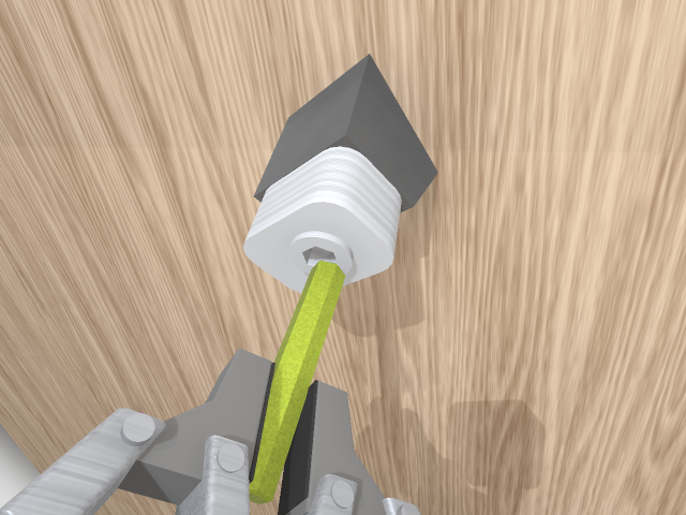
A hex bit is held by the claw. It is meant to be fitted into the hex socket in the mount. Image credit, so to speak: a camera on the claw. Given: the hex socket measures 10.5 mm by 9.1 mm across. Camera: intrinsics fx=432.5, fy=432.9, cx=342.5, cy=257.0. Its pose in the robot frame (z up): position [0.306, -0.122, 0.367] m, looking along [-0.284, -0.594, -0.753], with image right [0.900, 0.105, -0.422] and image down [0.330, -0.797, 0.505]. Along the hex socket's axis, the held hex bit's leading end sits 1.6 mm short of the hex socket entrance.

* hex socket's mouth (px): (320, 258)
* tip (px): (329, 270)
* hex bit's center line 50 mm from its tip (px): (262, 453)
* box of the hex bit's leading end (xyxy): [315, 260, 342, 280]
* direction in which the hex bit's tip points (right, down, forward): [0.25, -0.72, 0.65]
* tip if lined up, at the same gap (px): (318, 263)
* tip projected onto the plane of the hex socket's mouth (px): (330, 266)
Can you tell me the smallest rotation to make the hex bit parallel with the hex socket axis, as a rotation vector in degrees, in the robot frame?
[4, 4, 0]
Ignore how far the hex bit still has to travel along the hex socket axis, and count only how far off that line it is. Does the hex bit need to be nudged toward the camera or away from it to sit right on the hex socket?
Toward it
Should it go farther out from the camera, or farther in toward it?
Farther in toward the camera, 2.3 mm.
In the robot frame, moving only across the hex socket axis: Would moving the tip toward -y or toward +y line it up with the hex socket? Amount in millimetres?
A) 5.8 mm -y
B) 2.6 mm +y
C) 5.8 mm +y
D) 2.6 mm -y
B
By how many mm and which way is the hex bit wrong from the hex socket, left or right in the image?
3.2 mm right
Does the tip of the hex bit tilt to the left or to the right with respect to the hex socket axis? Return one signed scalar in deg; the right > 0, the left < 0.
4.6
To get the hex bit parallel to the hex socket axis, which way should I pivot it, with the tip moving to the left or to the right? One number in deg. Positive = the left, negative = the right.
4.6
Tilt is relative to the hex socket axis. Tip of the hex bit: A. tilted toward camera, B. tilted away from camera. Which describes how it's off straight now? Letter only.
B
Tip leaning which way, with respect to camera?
Away from the camera.
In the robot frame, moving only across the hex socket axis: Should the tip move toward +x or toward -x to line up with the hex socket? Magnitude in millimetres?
-x, 2.6 mm
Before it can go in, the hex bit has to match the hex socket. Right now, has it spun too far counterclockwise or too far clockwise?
counterclockwise
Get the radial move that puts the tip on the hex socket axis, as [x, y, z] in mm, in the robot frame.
[-2.6, 2.6, 1.5]
